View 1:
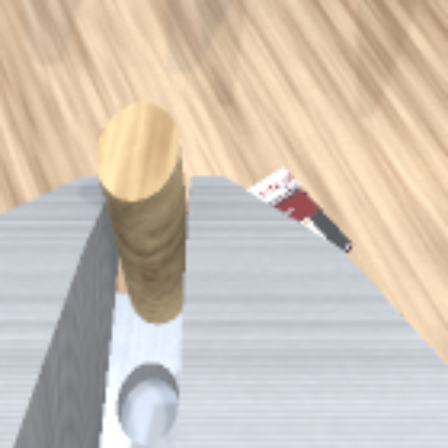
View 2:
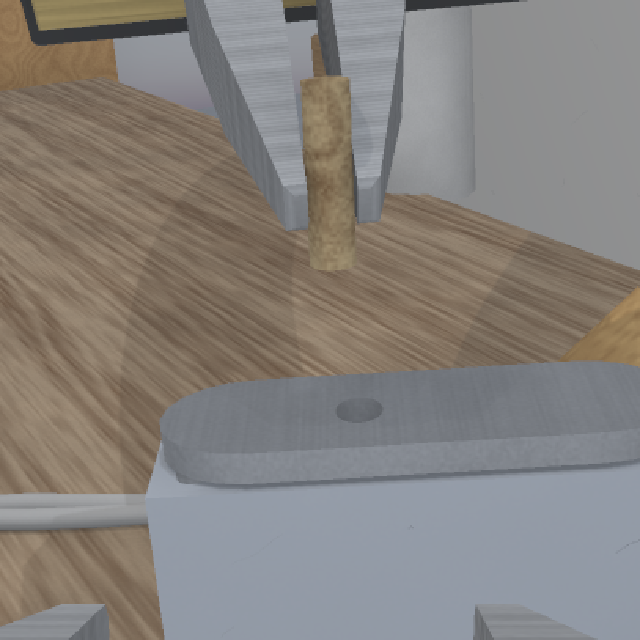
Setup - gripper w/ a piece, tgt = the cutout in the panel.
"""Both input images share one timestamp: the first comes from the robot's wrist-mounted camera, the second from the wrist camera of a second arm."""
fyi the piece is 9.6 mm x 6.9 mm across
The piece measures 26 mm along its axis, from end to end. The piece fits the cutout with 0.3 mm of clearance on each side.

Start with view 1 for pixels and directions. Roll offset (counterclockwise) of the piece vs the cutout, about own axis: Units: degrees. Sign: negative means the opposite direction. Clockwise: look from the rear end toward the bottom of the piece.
-1.8
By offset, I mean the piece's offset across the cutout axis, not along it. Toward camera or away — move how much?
2.6 mm toward the camera.
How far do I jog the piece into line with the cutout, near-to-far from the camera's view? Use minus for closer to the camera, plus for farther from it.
-2.6 mm
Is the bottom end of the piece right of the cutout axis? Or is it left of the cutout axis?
Right
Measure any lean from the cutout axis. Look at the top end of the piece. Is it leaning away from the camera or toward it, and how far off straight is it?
Toward the camera, 3.6 degrees
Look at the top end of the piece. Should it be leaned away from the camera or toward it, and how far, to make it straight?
Away from the camera, 3.6 degrees
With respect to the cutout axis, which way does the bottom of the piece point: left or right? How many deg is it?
Right, 2.1°
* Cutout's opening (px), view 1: (148, 402)
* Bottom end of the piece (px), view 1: (161, 280)
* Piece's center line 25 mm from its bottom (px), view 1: (139, 157)
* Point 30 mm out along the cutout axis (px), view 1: (130, 284)
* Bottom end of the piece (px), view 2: (333, 263)
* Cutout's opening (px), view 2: (359, 409)
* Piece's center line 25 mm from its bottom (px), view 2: (325, 88)
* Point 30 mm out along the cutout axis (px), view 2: (347, 223)
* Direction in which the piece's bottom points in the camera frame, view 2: [0.04, 0.93, 0.36]
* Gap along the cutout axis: 25.0 mm
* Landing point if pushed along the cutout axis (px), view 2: (343, 419)
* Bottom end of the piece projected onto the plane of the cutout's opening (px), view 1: (171, 378)
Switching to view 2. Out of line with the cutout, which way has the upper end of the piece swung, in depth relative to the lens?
Away from the lens
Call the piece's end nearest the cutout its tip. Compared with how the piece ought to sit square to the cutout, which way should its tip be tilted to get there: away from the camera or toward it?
Away from the camera
